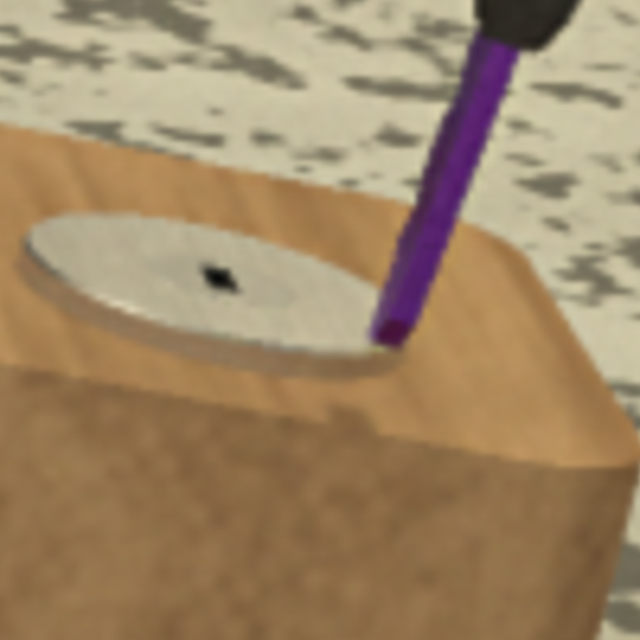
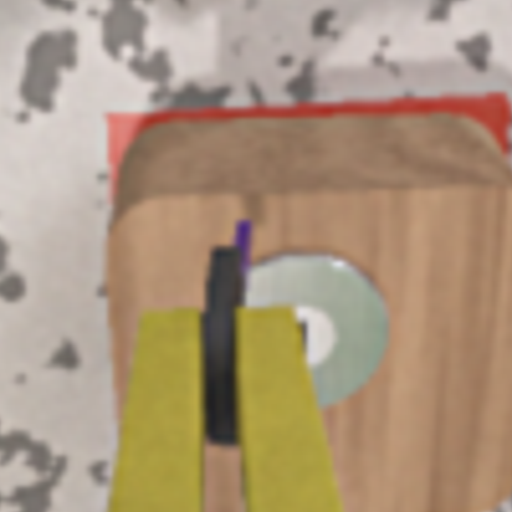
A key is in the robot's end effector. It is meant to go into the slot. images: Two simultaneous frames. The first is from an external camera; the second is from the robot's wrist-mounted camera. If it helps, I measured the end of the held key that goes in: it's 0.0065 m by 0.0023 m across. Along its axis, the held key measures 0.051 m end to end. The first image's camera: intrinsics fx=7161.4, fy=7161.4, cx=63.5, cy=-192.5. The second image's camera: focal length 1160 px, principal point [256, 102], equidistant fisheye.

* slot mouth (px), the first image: [219, 279]
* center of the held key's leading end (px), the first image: [382, 342]
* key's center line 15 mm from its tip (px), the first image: [450, 163]
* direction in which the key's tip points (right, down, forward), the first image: [-0.33, 0.91, 0.23]
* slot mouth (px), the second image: [298, 337]
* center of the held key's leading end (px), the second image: [246, 233]
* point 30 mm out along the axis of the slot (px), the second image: [314, 439]
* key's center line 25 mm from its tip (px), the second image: [233, 300]
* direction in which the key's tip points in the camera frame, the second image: [0.06, -0.28, 0.96]
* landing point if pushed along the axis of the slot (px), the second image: [245, 223]
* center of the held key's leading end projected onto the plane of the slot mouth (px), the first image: [371, 385]
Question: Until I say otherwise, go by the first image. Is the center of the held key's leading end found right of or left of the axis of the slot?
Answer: right
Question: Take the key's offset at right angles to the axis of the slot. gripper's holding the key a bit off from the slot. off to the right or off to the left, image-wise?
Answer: to the right
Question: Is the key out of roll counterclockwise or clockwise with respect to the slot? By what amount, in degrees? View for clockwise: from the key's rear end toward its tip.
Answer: Unclear from this view: somewhere between 26° clockwise and 9° counterclockwise. A closer look or another angle would help.
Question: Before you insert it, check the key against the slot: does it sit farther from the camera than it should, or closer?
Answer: Closer
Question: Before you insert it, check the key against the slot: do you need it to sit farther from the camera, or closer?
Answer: Farther
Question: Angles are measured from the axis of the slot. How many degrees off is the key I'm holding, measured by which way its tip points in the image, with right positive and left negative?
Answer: -7°
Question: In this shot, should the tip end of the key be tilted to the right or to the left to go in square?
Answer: It should be tilted to the right.
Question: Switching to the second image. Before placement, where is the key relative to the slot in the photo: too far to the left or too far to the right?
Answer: It's too far to the left.
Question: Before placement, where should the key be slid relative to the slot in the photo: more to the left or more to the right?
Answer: It should be slid more to the right.
